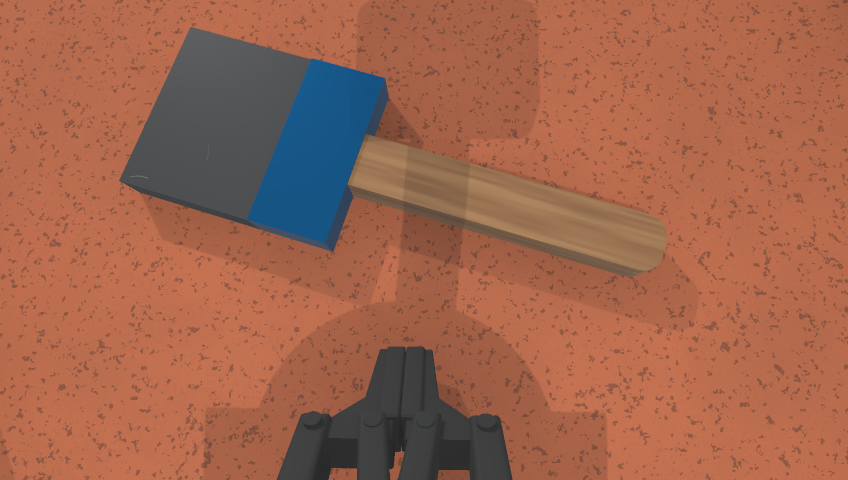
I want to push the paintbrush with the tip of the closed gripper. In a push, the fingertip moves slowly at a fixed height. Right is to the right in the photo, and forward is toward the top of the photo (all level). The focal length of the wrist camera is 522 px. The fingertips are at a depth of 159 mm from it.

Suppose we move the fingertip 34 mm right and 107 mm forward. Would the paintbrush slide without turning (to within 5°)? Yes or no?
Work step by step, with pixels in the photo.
The push goes from [406, 363] to [506, 50].
In the photo, it goes mostly up.
The center of mass is at [342, 160].
The push's line passes right of the center of mass.
Pushing up, right of the center of mass, turns it counterclockwise.
Answer: No

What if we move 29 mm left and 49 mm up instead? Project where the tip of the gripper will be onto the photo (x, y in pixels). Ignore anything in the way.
[259, 364]

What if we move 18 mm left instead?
[346, 363]

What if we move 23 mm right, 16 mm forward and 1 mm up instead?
[480, 310]
